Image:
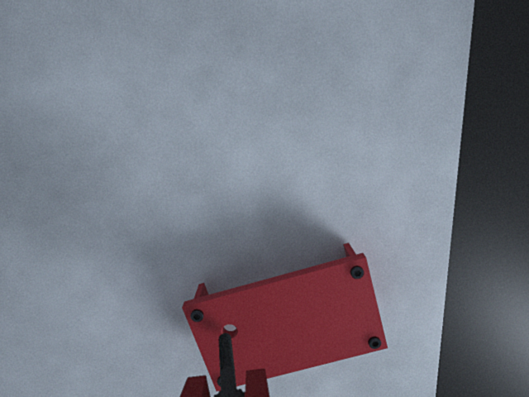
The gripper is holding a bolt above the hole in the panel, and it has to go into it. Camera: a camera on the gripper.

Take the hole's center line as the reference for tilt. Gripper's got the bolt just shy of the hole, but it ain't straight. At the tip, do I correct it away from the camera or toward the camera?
Toward
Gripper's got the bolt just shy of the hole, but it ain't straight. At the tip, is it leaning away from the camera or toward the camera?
Away
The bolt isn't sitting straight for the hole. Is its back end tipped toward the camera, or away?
Toward
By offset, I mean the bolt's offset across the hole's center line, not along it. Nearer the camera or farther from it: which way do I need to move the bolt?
Nearer the camera.
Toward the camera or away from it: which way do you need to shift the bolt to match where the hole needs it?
Toward
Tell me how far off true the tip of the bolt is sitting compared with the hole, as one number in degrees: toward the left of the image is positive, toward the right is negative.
8.2°
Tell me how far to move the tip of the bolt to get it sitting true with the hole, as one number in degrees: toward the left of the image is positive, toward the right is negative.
-8.2°
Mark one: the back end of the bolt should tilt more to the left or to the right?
left
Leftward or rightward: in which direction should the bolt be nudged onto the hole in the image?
Rightward
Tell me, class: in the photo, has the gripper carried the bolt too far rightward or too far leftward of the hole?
It has carried it too far leftward.
